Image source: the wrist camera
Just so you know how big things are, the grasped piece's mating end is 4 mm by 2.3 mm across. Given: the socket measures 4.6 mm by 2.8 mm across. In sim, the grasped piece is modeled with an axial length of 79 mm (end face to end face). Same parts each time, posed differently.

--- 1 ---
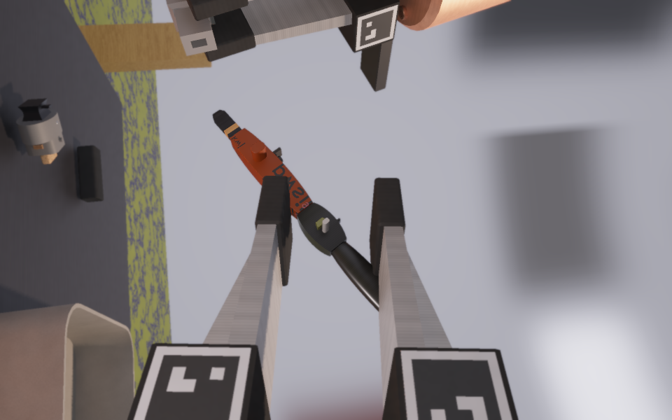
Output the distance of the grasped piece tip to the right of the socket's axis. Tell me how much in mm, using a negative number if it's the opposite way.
0

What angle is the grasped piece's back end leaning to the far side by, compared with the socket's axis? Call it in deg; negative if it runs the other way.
2

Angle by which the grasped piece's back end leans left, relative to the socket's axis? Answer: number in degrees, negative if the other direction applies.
-24

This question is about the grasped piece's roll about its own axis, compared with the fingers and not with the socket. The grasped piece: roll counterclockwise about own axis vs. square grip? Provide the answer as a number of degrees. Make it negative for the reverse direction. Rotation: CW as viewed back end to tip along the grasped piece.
-2

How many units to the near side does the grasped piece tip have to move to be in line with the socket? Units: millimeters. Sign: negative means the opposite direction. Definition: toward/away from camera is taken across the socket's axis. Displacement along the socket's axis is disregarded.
1

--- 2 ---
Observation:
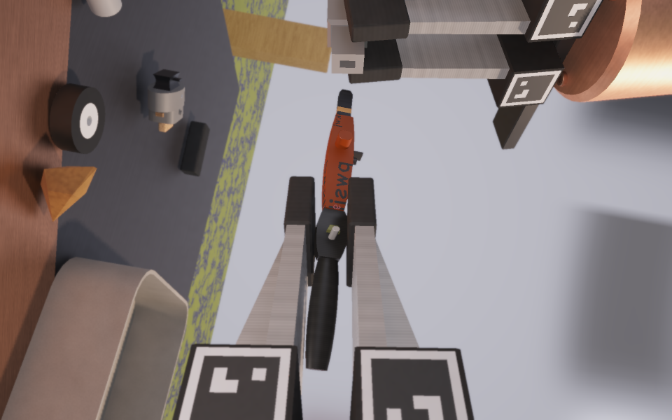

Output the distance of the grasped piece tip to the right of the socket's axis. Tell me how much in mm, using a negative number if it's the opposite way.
0

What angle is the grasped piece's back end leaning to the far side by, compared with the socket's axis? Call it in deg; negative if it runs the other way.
3

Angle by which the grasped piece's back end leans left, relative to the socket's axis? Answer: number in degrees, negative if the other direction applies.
5

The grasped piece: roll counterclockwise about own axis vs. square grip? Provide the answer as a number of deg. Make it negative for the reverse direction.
-10

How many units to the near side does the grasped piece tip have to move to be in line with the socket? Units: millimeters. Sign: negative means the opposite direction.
3
